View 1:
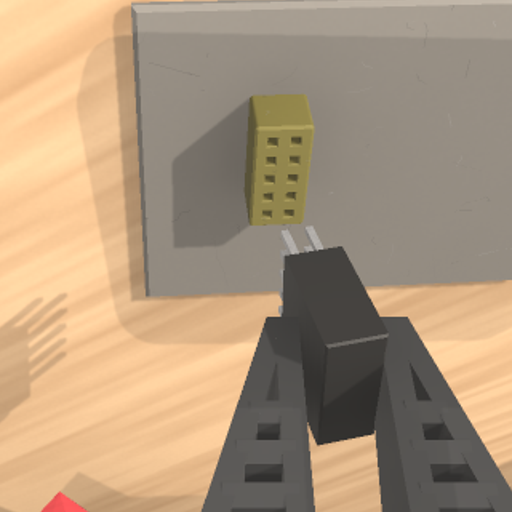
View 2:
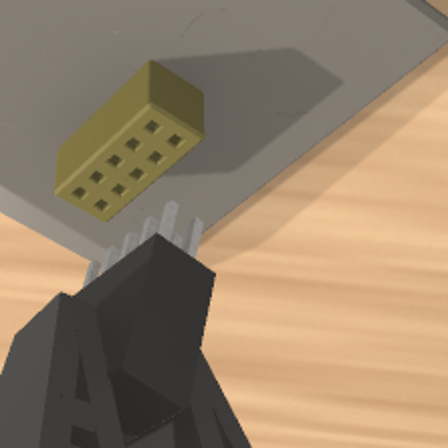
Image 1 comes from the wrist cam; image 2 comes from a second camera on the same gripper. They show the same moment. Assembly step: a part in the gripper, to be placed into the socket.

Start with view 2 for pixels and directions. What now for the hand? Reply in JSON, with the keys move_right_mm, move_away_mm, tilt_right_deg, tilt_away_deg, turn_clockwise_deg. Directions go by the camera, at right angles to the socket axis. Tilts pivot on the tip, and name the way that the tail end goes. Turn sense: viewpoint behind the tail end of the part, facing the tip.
{"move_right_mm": -2.3, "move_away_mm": 3.3, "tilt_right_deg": 10, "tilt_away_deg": 1, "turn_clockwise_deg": 2}
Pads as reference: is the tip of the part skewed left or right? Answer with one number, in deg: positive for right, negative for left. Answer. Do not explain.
13
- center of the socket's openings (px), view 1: (280, 179)
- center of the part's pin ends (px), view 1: (294, 270)
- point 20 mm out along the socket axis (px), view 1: (299, 273)
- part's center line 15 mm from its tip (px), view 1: (327, 340)
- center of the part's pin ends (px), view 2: (144, 243)
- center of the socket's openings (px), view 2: (126, 168)
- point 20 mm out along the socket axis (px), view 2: (123, 293)
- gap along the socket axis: 15.4 mm
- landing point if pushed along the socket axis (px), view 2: (145, 148)
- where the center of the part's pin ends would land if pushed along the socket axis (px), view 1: (280, 199)
